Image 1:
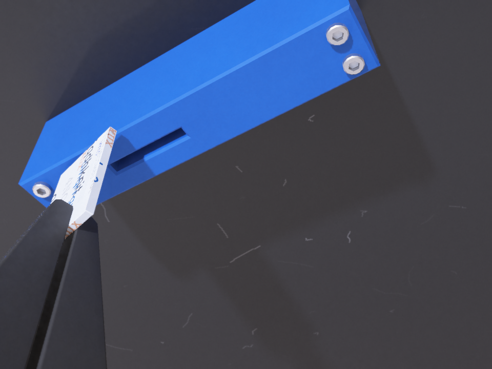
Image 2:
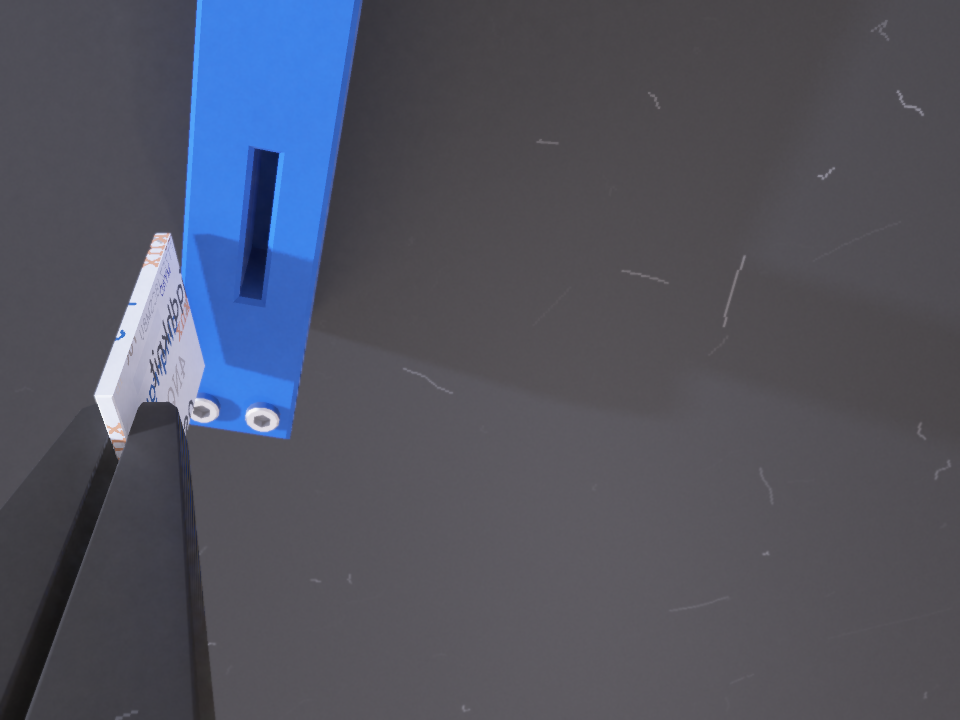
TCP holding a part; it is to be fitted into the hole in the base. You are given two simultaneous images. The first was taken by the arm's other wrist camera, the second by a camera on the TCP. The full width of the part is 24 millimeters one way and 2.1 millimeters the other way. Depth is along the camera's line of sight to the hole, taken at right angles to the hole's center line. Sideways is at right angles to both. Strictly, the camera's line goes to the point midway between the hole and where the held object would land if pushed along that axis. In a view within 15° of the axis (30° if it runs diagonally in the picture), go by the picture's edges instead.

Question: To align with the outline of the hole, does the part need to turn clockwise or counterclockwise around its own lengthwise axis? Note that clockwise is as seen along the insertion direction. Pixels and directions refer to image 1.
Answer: Clockwise
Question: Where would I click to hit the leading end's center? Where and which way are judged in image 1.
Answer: [88, 153]
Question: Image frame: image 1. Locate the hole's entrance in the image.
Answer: [147, 151]
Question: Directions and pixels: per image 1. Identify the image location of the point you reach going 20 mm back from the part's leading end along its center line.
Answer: [71, 203]
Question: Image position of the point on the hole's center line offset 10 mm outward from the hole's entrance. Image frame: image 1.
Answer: [142, 175]
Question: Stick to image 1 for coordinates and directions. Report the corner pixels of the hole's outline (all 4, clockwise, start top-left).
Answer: [109, 166], [180, 129], [187, 137], [116, 173]
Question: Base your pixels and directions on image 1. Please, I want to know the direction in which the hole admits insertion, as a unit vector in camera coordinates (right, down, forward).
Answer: [0.00, -0.67, 0.75]
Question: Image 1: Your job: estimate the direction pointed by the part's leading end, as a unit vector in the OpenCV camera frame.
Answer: [0.00, -0.67, 0.75]
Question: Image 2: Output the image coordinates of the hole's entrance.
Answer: [257, 231]
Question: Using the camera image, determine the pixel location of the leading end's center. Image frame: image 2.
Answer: [181, 302]
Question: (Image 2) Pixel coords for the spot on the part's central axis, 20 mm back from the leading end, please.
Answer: [150, 399]
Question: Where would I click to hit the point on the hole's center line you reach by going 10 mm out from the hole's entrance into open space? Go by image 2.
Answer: [246, 275]
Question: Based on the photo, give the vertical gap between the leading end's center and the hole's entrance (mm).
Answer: 2 mm
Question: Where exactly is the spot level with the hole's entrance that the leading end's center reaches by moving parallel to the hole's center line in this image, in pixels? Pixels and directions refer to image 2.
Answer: [184, 293]
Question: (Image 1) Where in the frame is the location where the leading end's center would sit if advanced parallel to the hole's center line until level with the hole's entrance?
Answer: [89, 148]
